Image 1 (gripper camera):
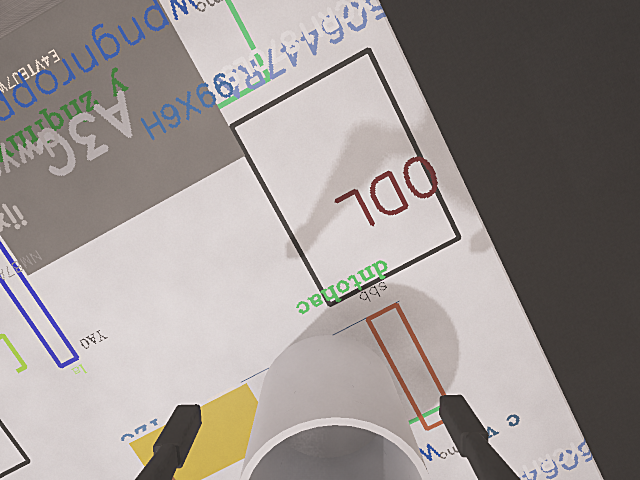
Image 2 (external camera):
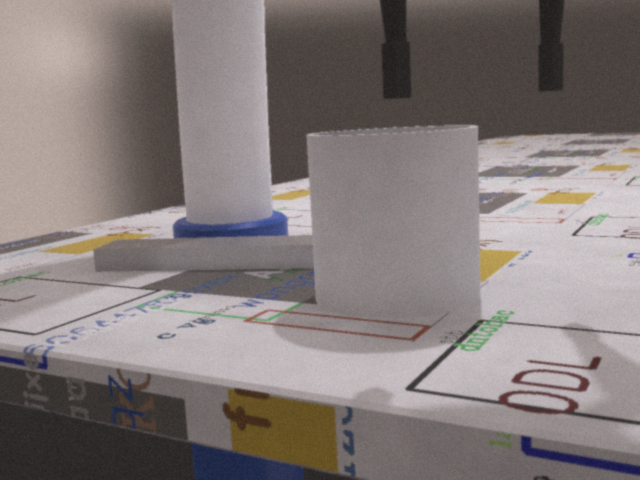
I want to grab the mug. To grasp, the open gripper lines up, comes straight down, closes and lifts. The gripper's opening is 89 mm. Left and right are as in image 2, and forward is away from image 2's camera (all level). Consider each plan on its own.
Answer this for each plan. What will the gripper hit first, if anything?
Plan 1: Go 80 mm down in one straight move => Nothing
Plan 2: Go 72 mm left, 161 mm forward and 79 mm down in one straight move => The mug
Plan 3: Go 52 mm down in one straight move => Nothing
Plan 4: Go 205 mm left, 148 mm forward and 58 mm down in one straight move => The mug
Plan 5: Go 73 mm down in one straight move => Nothing
